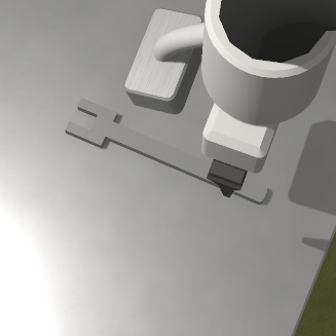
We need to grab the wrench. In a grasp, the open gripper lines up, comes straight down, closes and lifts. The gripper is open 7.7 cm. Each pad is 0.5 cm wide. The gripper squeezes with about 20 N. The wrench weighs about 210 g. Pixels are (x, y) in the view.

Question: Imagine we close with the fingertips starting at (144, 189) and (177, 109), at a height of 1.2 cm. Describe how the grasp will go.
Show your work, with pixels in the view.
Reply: Way in: clear.
Between the pads: nothing. They close 0.3 cm short of it.
Answer: The fingers miss it, and close on air.
